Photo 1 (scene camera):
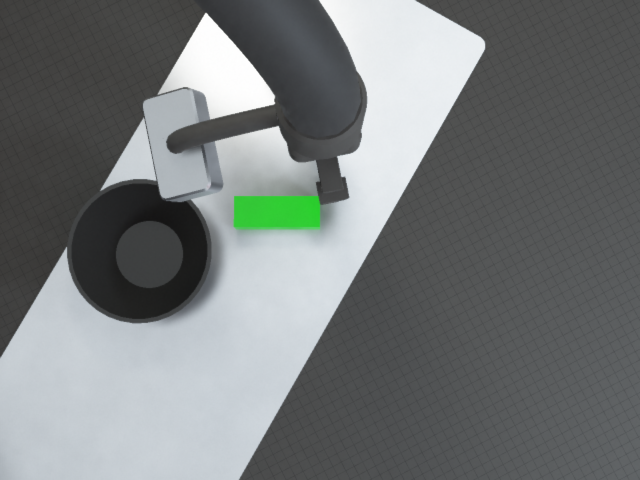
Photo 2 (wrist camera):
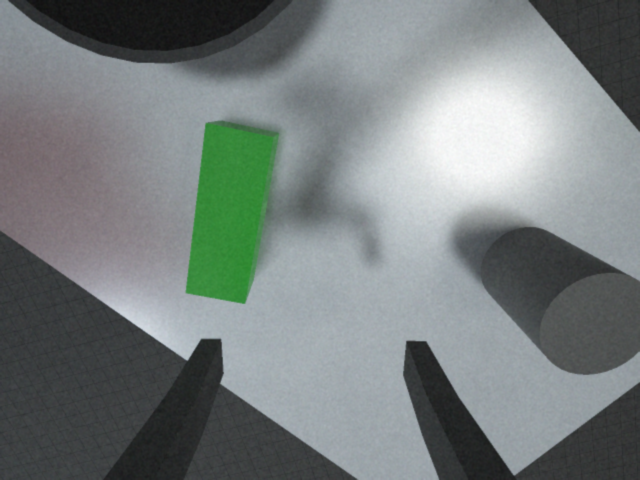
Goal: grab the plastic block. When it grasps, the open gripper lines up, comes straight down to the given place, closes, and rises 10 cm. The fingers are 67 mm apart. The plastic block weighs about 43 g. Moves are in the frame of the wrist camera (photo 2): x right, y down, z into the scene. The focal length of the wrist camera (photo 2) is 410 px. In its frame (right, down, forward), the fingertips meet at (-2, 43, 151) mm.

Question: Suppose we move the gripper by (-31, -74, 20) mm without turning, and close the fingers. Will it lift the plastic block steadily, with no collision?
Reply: Yes.
